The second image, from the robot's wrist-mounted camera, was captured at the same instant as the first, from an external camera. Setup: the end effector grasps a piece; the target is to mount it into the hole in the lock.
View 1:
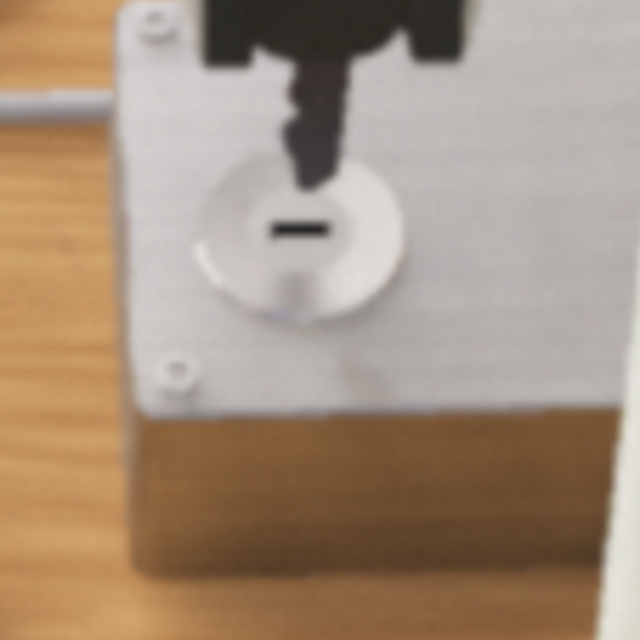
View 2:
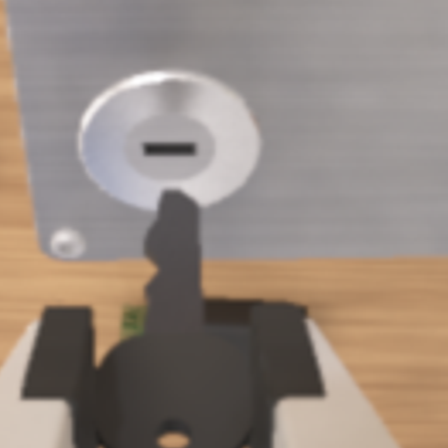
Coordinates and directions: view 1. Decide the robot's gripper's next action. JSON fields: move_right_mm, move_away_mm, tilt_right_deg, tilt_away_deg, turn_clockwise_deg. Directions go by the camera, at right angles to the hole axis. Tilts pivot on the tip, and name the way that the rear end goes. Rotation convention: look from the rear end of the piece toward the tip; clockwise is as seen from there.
{"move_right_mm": -0.1, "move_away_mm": 0.0, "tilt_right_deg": 0, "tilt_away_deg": 0, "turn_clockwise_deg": 0}
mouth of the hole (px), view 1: (300, 230)
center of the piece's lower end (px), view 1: (305, 183)
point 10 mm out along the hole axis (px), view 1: (305, 183)
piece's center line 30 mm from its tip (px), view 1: (322, 30)
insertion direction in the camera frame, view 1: [0.01, 0.52, 0.85]
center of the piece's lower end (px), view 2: (170, 194)
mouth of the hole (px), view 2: (169, 148)
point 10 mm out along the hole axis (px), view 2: (170, 195)
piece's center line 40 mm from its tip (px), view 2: (173, 436)
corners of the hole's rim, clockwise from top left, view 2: (142, 141), (197, 141), (197, 155), (143, 155)
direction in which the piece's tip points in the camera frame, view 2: [0.00, -0.68, 0.73]
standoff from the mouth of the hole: 10 mm
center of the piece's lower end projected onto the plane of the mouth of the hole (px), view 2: (170, 148)
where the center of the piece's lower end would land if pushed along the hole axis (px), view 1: (301, 230)
